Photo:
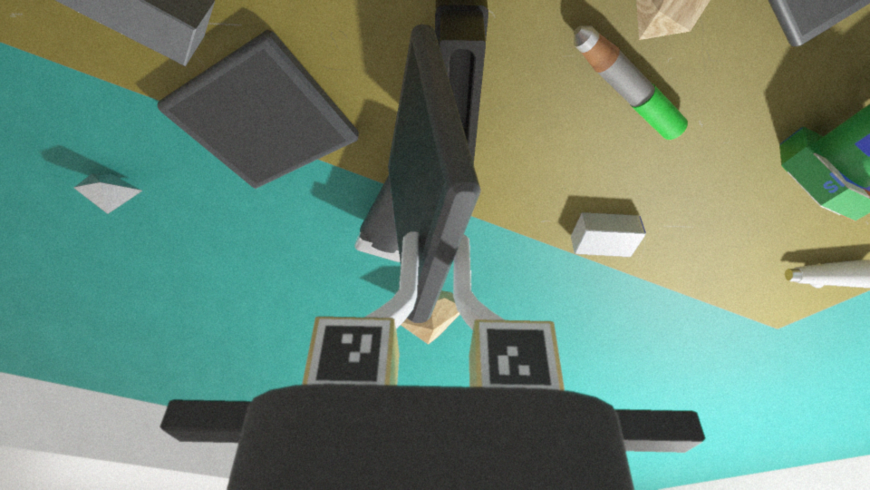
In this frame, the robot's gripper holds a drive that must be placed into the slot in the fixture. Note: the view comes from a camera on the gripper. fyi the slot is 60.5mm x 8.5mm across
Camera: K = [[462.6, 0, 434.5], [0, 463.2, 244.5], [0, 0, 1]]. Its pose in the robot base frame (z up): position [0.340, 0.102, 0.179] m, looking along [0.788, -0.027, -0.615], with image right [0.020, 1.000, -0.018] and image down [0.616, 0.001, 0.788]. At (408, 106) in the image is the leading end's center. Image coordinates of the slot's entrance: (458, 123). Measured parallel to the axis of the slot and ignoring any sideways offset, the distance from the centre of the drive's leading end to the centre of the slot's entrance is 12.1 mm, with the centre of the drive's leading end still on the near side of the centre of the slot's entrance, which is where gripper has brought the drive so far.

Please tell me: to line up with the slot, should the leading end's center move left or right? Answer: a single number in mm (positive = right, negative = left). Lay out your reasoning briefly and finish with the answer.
Leading end at (408, 106), slot at (458, 123)
Gap along the axis ≈ 12.1 mm
Pushed straight in, it lands at (410, 86)
Its miss has a component of 49.2 px left
Scale that way ≈ 2.65 px/mm
Offset = 49.2 / 2.65 = 18.6 mm
So: 18.6
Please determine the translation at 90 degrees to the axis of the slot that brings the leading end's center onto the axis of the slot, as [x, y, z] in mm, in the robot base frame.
[16.7, 17.8, 0.0]
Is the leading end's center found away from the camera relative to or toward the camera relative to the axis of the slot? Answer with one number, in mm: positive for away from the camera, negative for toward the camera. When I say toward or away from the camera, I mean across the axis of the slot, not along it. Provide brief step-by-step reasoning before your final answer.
Leading end at (408, 106), slot at (458, 123)
Gap along the axis ≈ 12.1 mm
Pushed straight in, it lands at (410, 86)
Its miss has a component of 35.9 px toward the camera
Scale that way ≈ 2.26 px/mm
Offset = 35.9 / 2.26 = 15.9 mm
So: -15.9
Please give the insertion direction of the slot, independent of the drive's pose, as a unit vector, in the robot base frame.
[0.00, 0.00, -1.00]
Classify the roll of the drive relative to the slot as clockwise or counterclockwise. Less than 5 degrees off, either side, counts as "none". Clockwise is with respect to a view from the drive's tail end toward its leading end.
Clockwise
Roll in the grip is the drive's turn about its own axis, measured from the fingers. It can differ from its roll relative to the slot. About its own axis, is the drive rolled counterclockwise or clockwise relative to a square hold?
Clockwise
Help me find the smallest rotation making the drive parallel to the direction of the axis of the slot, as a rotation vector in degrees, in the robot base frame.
[10, -1, 0]
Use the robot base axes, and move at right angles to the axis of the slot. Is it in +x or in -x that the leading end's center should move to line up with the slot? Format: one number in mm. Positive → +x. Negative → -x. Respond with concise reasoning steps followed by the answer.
Move right ≈ 18.5 mm, along [0.05, 1.00, 0.00]
Move away from the camera ≈ 15.9 mm, along [1.00, -0.05, 0.00]
x: 18.5 × 0.05 + 15.9 × 1.0 = 16.8 mm
So: 16.8
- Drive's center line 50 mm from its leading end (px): (428, 214)
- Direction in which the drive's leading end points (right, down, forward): [-0.15, -0.79, 0.60]
